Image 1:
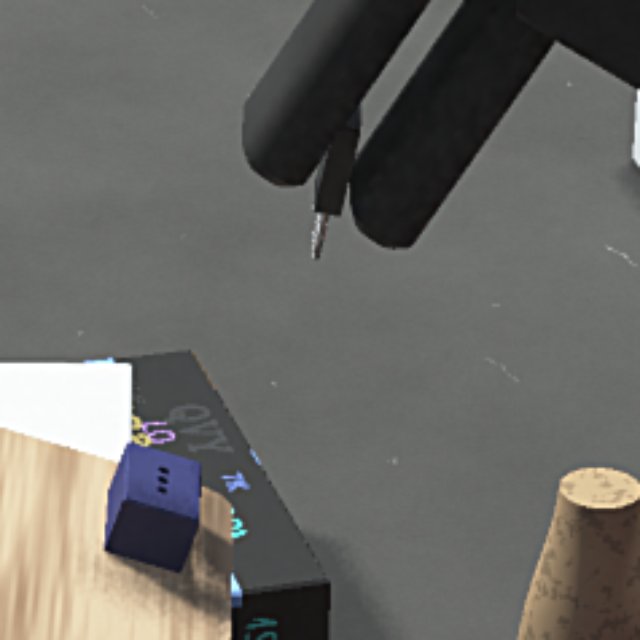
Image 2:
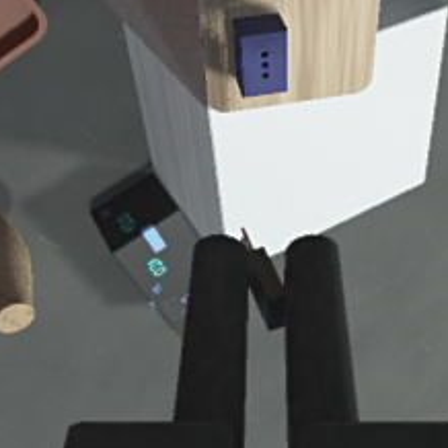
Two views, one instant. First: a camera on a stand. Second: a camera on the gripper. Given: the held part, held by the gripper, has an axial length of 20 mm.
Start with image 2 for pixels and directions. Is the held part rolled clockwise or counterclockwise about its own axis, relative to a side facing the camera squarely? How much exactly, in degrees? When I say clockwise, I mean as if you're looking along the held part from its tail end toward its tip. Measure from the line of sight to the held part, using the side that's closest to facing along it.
16.1 deg clockwise
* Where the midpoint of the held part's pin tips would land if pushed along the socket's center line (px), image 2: (219, 155)
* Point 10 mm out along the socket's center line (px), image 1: (189, 414)
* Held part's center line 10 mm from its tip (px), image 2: (259, 274)
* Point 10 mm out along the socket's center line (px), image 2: (276, 89)
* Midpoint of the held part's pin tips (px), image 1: (315, 249)

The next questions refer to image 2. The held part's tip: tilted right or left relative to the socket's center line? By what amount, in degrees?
6.9 deg left

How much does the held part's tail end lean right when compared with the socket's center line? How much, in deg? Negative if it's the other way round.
+6.9
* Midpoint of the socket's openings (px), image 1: (163, 479)
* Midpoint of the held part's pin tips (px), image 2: (242, 238)

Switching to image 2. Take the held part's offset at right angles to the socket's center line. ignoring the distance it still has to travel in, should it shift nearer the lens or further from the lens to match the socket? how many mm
nearer the lens, 18.8 mm

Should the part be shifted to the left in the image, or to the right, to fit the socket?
It should be shifted to the right.

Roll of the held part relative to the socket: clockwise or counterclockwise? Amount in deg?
1.2 deg clockwise
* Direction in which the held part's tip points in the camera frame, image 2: [-0.34, -0.57, 0.75]
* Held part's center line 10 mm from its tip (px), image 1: (332, 180)
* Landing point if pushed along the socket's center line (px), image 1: (248, 421)
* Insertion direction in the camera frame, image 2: [-0.22, -0.59, 0.78]
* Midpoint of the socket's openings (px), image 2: (265, 65)
